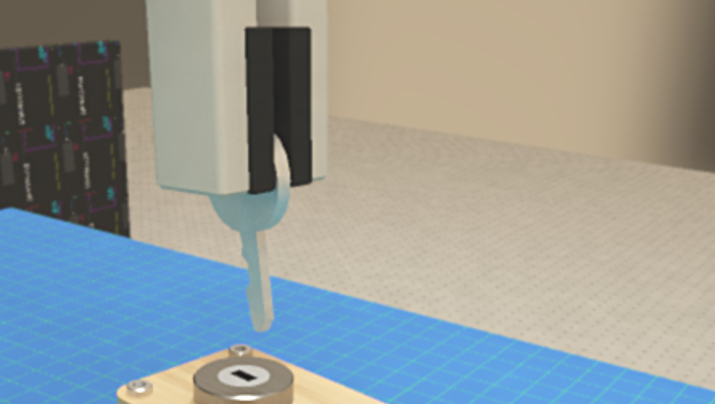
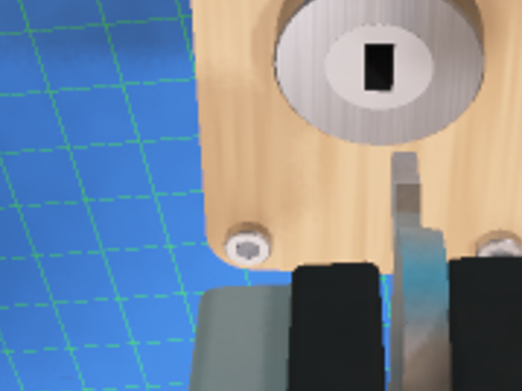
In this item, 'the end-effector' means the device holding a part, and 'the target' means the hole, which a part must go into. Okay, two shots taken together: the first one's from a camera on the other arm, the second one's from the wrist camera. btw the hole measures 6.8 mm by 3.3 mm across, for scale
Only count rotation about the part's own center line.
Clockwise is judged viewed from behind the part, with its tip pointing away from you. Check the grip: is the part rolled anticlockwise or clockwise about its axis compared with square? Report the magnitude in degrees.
5° clockwise
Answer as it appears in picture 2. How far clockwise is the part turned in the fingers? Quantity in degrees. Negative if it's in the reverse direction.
5
